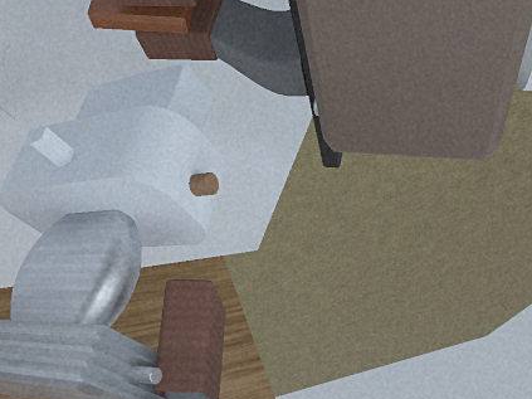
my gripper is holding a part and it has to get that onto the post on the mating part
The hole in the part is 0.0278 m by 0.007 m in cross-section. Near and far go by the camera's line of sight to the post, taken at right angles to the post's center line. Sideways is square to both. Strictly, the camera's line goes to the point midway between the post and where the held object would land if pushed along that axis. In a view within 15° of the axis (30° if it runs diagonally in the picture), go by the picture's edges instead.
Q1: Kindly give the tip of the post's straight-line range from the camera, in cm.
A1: 16.2 cm
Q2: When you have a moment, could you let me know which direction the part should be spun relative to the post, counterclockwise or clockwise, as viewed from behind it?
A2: Clockwise
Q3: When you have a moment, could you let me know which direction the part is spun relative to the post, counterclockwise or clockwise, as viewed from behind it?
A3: Counterclockwise
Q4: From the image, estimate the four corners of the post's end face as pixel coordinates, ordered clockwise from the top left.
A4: [89, 17], [181, 23], [184, 34], [94, 29]
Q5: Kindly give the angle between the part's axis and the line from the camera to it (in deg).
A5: 54
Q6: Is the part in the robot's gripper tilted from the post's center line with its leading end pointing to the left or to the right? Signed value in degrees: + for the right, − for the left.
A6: 7
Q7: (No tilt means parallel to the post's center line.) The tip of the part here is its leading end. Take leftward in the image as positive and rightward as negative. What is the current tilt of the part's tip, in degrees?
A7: -7°
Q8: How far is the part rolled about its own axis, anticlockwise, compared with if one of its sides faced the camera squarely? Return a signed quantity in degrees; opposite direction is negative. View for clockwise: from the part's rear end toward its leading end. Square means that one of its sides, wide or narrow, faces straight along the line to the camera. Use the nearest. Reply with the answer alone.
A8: -35
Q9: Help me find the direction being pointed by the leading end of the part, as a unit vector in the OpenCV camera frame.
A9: [0.20, -0.91, 0.35]
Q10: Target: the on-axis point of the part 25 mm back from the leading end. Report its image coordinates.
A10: [117, 173]
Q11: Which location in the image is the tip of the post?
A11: [137, 26]
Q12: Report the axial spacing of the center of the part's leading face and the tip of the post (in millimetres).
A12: 20.4
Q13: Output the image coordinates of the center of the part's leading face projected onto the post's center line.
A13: [122, 86]
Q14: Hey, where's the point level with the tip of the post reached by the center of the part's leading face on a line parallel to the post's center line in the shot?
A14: [164, 31]
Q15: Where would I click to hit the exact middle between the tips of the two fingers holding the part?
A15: [49, 293]
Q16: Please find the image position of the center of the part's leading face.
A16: [150, 91]
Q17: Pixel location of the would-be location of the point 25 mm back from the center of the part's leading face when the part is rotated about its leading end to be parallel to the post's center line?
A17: [132, 175]
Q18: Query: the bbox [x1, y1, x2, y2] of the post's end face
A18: [89, 17, 184, 34]
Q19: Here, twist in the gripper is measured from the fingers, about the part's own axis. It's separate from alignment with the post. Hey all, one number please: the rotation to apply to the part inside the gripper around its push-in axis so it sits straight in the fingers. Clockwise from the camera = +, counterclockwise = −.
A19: 25°
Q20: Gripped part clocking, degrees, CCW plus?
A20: +25°
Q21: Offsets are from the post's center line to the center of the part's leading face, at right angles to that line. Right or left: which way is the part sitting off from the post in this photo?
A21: right
